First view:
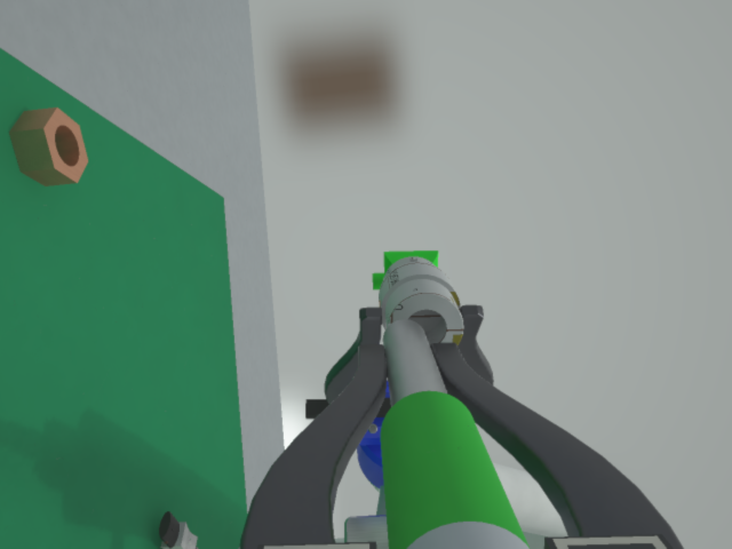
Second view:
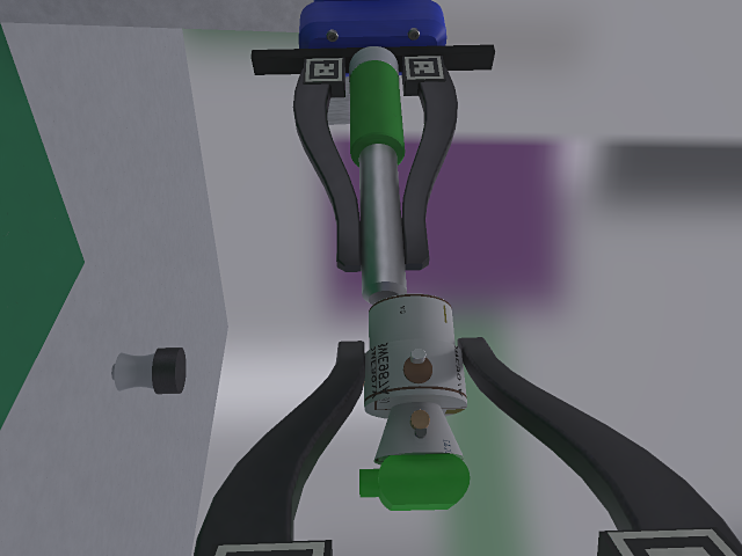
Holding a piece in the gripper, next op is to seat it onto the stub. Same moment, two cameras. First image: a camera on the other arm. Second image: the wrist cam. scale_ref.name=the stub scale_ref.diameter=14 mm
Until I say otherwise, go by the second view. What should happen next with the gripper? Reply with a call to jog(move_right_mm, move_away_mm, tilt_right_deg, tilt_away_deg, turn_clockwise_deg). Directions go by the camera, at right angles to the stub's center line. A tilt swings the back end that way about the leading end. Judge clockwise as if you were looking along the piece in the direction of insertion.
jog(-7.5, -2.1, 1, -6, 0)
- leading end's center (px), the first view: (425, 329)
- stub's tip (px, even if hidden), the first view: (403, 337)
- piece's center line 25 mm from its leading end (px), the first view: (417, 302)
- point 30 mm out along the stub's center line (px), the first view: (397, 312)
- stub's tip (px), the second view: (384, 299)
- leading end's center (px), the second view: (409, 311)
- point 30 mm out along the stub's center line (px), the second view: (389, 391)
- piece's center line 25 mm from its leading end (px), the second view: (414, 390)
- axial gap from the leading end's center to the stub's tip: 3.5 mm
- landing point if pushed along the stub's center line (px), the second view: (409, 301)
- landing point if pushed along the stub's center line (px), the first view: (426, 332)
